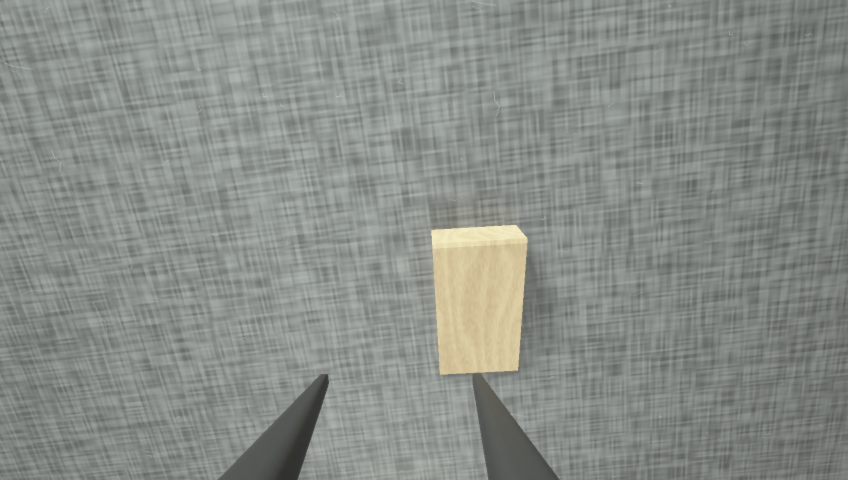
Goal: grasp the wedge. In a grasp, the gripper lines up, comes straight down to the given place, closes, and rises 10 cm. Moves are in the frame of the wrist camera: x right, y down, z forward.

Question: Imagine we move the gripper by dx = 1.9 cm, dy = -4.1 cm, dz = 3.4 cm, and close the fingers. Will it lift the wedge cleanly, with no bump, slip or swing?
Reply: No

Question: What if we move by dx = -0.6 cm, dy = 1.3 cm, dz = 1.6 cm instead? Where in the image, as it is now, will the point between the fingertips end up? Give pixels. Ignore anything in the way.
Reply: (388, 399)

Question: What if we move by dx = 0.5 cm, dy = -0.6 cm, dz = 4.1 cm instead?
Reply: (416, 336)

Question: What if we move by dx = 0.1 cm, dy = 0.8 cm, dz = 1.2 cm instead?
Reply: (405, 388)

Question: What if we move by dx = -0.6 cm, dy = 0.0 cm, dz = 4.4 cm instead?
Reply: (393, 348)

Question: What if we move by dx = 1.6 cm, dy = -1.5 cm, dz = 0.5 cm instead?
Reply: (444, 334)

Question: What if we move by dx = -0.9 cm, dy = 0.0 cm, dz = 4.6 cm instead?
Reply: (386, 347)
